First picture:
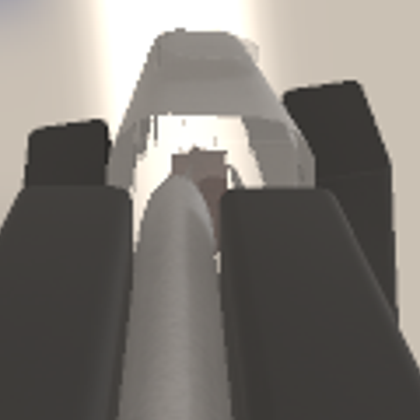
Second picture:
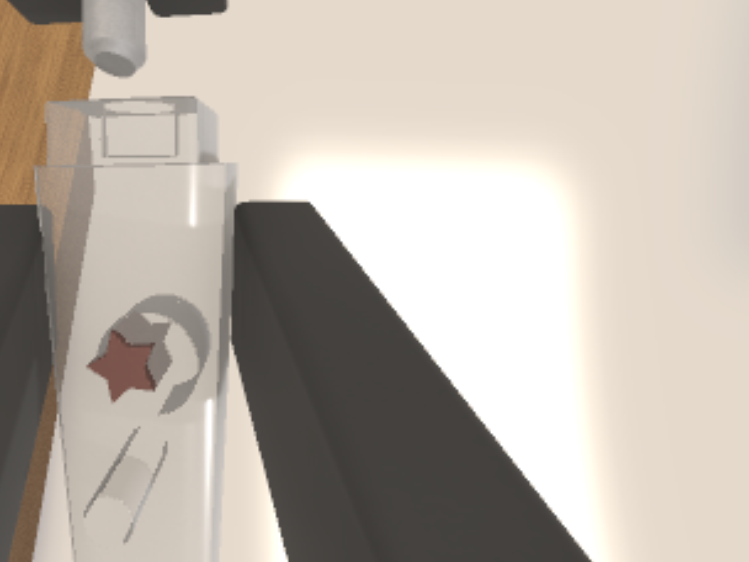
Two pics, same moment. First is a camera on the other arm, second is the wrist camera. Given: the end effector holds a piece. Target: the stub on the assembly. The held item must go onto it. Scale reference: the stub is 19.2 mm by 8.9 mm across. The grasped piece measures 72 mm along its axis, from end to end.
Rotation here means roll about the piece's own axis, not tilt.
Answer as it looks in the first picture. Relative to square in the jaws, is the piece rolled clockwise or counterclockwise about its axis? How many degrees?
clockwise, 11 degrees
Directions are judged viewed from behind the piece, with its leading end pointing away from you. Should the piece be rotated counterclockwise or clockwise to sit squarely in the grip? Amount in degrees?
clockwise, 11 degrees
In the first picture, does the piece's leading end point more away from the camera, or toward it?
toward
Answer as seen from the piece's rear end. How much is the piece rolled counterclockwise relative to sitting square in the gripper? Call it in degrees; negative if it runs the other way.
11
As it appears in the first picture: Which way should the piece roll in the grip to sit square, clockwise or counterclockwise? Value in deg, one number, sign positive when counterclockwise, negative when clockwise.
11
